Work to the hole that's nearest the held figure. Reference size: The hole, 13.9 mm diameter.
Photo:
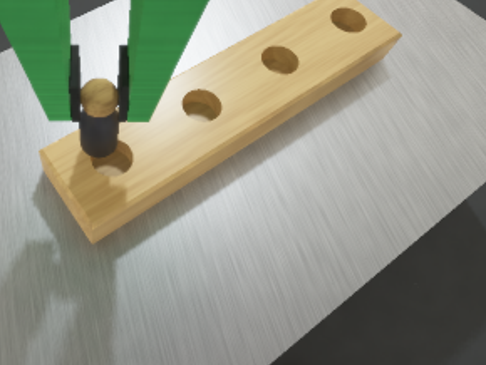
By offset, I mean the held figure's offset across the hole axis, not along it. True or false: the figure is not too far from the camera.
False
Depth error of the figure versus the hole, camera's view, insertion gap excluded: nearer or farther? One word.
farther
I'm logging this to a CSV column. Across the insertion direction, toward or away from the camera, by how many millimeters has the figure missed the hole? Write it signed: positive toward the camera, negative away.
-3
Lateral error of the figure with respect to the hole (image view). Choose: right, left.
Left
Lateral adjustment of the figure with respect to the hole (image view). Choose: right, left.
Right
